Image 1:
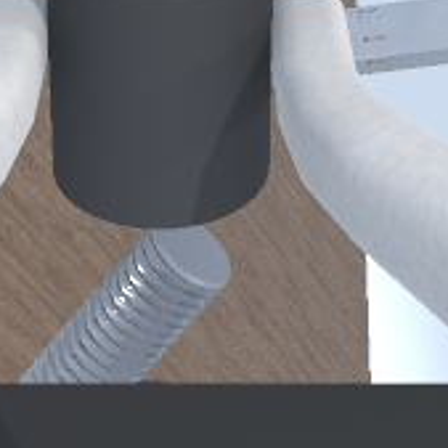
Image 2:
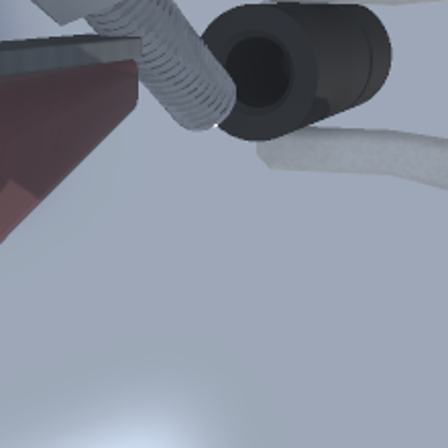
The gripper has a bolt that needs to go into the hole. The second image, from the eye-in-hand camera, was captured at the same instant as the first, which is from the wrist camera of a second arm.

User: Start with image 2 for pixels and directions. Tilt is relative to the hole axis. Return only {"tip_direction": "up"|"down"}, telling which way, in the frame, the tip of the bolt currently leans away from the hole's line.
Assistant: {"tip_direction": "down"}
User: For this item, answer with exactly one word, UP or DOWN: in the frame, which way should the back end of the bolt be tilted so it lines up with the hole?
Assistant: DOWN
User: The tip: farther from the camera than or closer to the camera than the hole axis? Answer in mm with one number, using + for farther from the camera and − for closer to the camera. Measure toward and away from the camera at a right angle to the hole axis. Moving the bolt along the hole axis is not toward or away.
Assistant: 2.3
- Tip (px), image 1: (194, 248)
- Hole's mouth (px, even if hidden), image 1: (161, 163)
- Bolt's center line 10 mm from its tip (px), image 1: (126, 325)
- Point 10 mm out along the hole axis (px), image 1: (162, 264)
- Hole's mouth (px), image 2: (254, 72)
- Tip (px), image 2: (205, 102)
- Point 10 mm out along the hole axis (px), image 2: (217, 81)
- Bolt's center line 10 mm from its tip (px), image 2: (169, 57)
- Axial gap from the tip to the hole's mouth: 9.6 mm
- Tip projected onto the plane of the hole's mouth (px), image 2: (241, 92)
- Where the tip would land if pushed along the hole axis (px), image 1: (193, 151)
